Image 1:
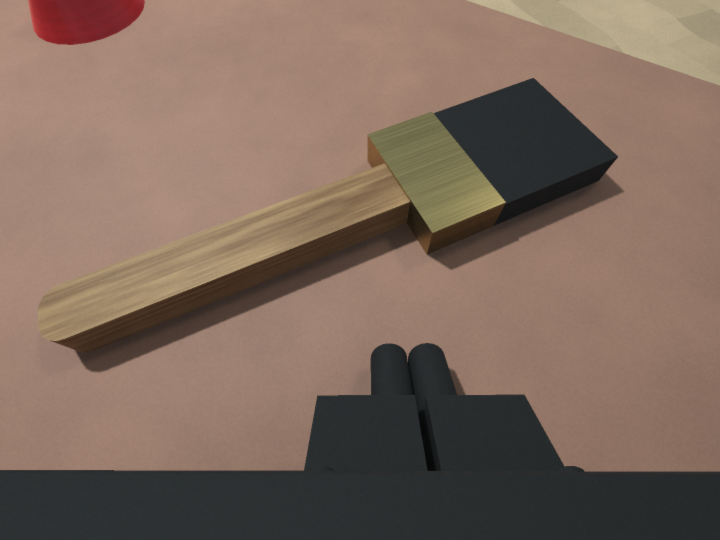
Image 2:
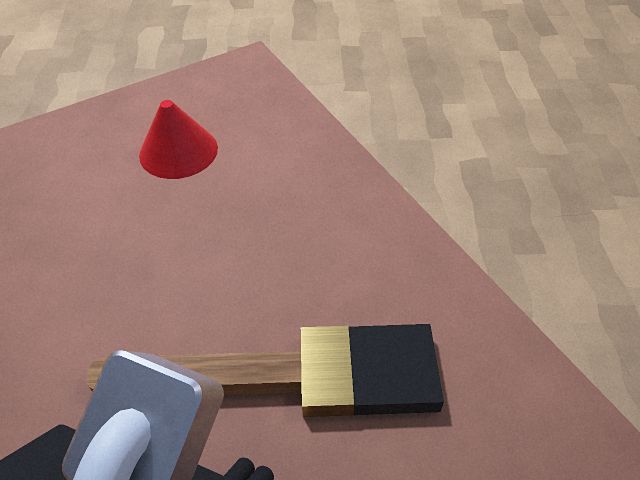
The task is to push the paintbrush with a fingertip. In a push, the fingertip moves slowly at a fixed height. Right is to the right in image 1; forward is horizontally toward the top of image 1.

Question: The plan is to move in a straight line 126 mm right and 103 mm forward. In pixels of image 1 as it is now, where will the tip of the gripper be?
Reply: [712, 93]

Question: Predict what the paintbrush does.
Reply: It slides along with almost no turn.

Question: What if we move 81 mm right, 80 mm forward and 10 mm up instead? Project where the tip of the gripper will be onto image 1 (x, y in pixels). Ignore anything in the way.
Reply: [631, 115]

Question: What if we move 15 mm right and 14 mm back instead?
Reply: [469, 414]

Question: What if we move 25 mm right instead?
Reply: [501, 357]

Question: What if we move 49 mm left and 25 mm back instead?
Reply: [210, 463]
